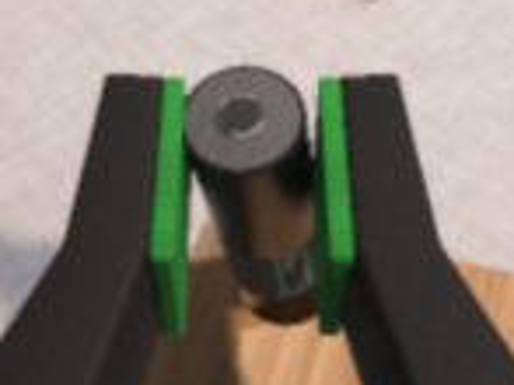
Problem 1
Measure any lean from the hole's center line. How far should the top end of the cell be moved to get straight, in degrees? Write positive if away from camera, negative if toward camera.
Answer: +9°
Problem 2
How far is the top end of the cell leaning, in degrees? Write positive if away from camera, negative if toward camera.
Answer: -9°
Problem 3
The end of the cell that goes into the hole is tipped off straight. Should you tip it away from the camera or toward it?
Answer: toward
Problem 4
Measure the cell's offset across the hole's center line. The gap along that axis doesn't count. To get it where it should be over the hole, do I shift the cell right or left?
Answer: right
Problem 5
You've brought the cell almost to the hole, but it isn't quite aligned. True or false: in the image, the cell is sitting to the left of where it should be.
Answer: True
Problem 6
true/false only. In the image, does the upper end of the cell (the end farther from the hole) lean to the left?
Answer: true
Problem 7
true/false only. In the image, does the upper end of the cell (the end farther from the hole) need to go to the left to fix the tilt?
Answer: false
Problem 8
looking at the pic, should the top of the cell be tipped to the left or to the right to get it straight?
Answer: right
